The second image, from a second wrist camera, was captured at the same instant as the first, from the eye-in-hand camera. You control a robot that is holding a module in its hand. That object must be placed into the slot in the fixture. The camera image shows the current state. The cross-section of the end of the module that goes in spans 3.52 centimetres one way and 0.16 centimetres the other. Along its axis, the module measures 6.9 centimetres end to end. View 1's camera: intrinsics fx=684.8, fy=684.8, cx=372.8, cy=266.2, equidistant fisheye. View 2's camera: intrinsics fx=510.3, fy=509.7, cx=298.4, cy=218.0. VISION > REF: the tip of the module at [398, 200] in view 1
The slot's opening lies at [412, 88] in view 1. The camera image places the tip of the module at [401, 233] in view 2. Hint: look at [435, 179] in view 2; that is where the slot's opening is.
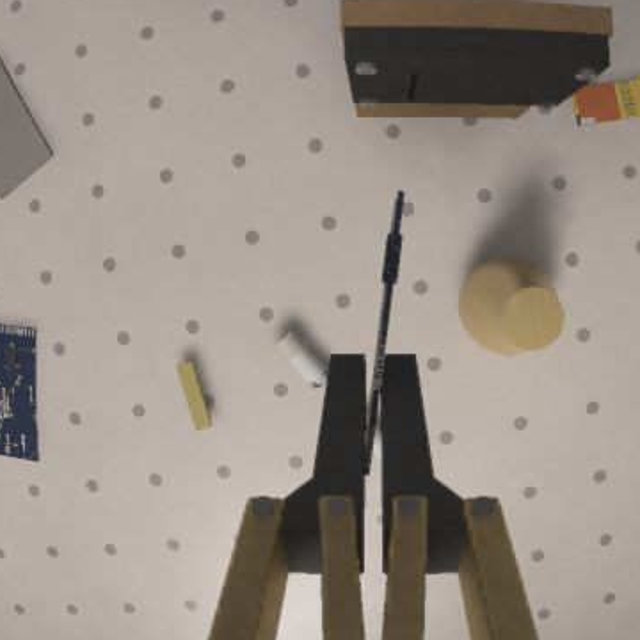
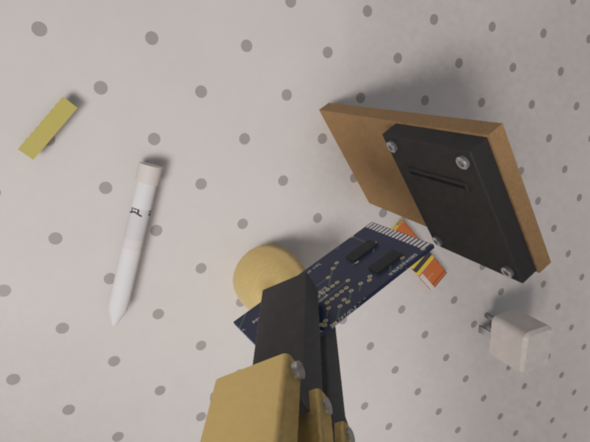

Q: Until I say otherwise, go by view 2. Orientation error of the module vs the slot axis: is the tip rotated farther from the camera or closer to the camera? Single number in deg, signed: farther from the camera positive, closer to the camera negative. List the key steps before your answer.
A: If it were straight, the module would be seen about 70° from end-on
It's seen about 63° from end-on
Its back end leans 70 - 63 = 7° closer to the camera, so its tip points farther from the camera
Answer: 7

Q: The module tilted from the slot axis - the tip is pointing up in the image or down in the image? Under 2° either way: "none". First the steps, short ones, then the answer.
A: Tip at [401, 233]
50 mm back along its center line: [298, 310]
If it were straight, that would be at [300, 318]
The difference has a component of 7.9 px up in the image
At about 2.85 px/mm, that's 7.9 / 2.85 = 2.8 mm
Its back end leans asin(2.8 / 50) = 3° that way, so its tip points down in the image
Answer: down

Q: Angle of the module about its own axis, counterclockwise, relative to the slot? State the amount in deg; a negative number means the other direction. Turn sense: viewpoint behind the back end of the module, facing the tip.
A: -1

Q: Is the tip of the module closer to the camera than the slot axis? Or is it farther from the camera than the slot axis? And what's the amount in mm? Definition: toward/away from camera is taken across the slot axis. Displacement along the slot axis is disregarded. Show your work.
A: View 2: tip at [401, 233], slot at [435, 179]
View 1: tip at [398, 200], slot at [412, 88]
Let g be the gap along the axis, d the offset away from view 2's camera, and s the offset downward in view 2
s ≈ 7.8 mm
In view 2 it looks 22.7 mm out along the axis: 0.9 g + 0.44 d - 0.01 s = 22.7
In view 1 it looks -3.9 mm across the axis (right is positive): 0.54 d + 0.84 s = -3.9
Solving: g = 34.8 mm, d = -19.4 mm
Answer: closer, 19.4 mm
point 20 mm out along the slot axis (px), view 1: [413, 154]
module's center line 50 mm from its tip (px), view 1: [375, 388]
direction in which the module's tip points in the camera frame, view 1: [0.12, -0.99, 0.04]
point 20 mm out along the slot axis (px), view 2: [401, 207]
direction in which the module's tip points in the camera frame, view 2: [0.78, -0.53, 0.32]
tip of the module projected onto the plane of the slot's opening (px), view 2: [465, 179]
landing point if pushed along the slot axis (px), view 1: [398, 71]

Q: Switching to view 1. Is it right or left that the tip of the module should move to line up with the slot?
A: right

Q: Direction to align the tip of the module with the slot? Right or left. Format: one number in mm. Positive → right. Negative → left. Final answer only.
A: 4.1
